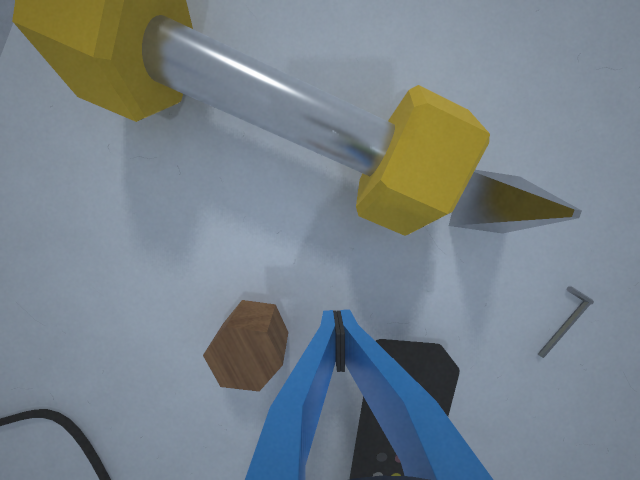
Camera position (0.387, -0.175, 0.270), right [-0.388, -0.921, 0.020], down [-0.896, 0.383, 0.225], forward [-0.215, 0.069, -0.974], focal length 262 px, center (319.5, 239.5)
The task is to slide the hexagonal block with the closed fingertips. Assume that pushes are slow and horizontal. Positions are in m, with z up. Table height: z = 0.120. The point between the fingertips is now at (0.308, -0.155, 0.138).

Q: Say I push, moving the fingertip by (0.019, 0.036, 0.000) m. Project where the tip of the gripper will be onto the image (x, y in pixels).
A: (264, 322)

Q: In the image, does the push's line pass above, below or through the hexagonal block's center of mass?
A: Above it

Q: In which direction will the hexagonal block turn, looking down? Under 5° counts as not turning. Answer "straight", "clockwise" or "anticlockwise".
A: anticlockwise
